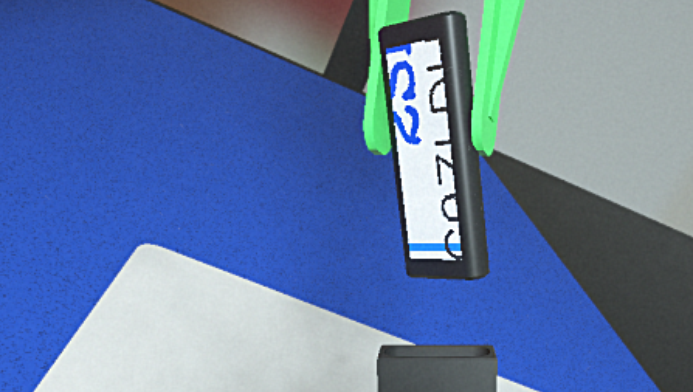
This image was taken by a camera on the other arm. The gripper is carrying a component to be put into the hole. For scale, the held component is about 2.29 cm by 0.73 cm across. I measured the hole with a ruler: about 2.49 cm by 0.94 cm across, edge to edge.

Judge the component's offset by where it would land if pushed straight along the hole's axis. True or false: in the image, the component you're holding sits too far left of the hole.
False
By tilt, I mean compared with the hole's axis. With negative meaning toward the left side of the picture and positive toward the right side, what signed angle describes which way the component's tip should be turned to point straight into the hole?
-6°
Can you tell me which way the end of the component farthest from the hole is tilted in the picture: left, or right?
Left
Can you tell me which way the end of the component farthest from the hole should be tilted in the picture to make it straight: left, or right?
Right
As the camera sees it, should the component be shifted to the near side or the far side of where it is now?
the near side
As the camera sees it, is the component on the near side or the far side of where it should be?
the far side
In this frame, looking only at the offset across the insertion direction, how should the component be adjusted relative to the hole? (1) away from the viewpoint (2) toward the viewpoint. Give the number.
2
